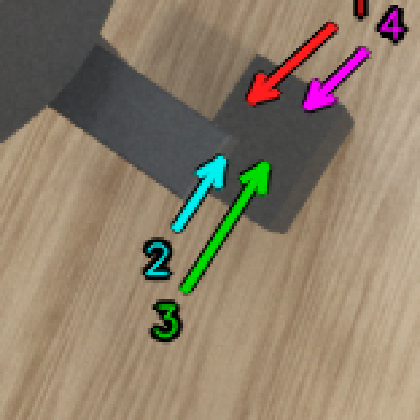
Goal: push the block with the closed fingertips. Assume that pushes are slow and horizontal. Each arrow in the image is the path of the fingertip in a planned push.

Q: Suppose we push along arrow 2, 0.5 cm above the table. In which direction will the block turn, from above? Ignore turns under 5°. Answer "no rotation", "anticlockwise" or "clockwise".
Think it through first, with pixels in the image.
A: The push goes from [177, 227] to [220, 161].
In the image, it goes mostly up.
The center of mass is at [271, 146]. Projected to the push's height, it's at [278, 152].
The push's line passes left of the center of mass.
Pushing up, left of the center of mass, turns it clockwise.
Answer: clockwise
